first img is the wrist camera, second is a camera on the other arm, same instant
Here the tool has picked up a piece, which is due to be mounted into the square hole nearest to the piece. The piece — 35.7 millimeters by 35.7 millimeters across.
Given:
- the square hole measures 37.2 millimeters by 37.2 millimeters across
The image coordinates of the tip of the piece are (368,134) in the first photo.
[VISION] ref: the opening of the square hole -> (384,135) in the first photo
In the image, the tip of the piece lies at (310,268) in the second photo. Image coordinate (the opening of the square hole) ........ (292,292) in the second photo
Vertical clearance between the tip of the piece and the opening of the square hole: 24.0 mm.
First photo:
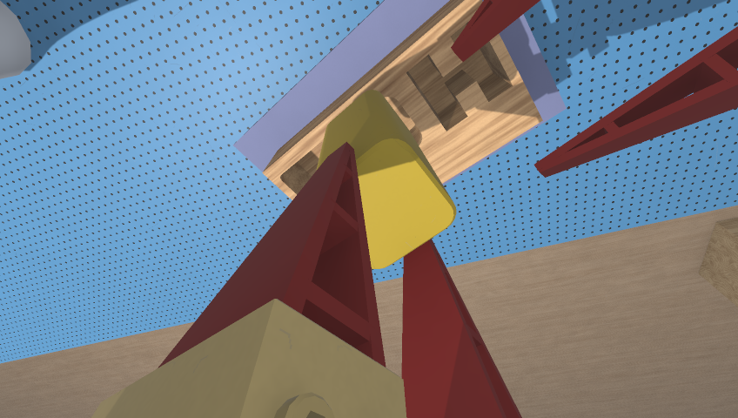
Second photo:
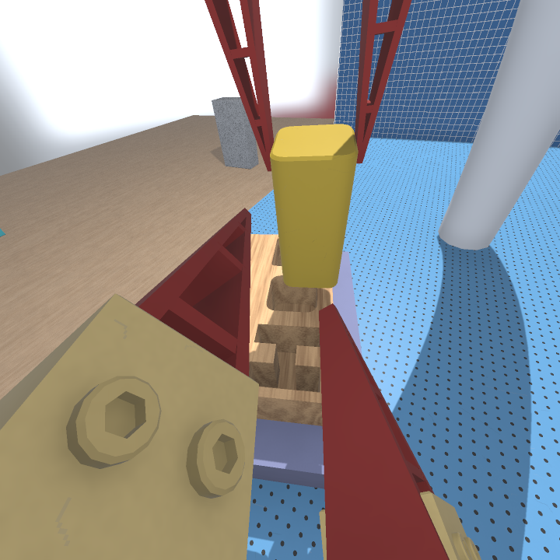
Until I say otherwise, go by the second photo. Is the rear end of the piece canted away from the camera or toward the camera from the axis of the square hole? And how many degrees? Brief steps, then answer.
Tip at (310,268)
50 mm back along its center line: (312,204)
If it were straight, that would be at (312,199)
The difference has a component of 4.6 px toward the camera
At about 0.85 px/mm, that's 4.6 / 0.85 = 5.4 mm
Its rear end leans asin(5.4 / 50) = 6° that way, so its tip points away from the camera
=> Toward, 6 degrees
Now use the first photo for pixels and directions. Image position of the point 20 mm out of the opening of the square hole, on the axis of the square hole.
(385,148)
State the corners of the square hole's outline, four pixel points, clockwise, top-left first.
(341,130), (390,90), (427,140), (379,174)
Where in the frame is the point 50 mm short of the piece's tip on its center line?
(375,171)
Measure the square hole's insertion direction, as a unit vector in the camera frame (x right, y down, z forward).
[0.03, -0.56, 0.83]
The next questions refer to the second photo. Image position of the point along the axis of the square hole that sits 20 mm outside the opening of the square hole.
(291,272)
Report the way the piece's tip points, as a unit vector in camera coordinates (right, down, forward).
[0.08, 0.64, 0.76]
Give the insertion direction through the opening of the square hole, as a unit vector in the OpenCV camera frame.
[0.07, 0.72, 0.69]
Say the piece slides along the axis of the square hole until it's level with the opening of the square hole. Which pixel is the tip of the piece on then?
(310,292)
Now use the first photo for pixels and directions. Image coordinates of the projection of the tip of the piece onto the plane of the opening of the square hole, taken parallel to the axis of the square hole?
(369,119)
